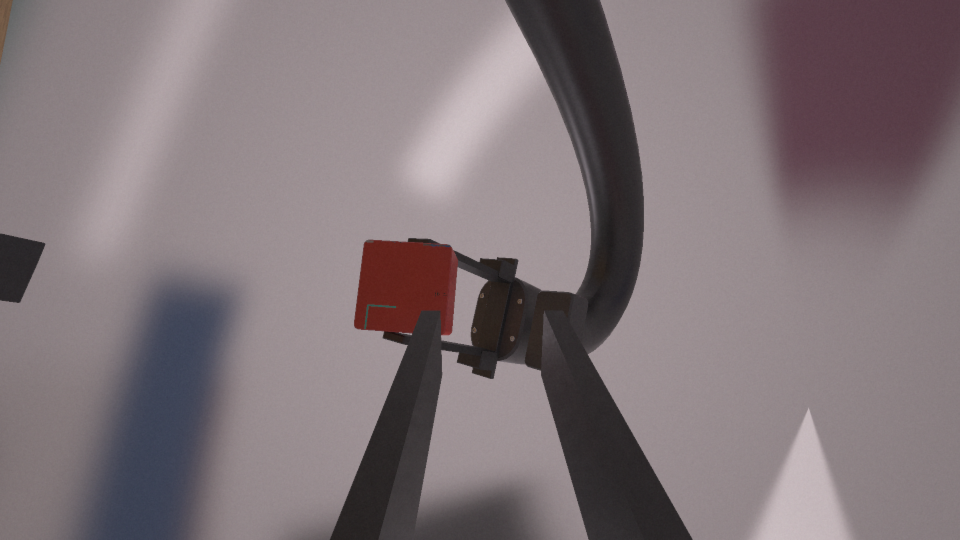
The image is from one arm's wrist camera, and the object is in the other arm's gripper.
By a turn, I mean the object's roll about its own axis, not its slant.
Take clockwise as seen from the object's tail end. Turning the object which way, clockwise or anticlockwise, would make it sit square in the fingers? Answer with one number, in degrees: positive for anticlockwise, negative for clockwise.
8.5
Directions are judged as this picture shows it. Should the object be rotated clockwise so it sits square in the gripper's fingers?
Yes
